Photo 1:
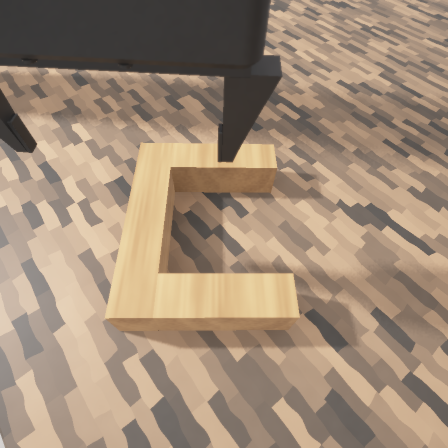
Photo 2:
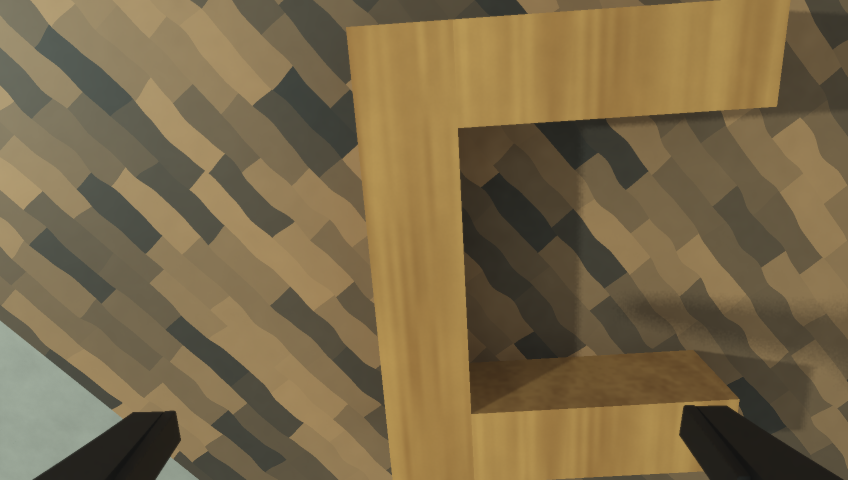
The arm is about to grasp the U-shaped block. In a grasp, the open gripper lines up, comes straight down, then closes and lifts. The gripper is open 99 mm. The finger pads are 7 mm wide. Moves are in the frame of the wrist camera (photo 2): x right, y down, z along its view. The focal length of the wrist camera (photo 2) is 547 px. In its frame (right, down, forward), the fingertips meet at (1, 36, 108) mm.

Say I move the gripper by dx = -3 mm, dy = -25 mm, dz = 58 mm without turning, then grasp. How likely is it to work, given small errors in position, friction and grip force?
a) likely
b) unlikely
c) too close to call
c

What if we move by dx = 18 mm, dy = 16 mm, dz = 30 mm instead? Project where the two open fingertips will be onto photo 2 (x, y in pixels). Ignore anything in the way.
(303, 447) and (695, 443)

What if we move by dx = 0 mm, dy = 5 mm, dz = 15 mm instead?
(209, 422) and (648, 417)
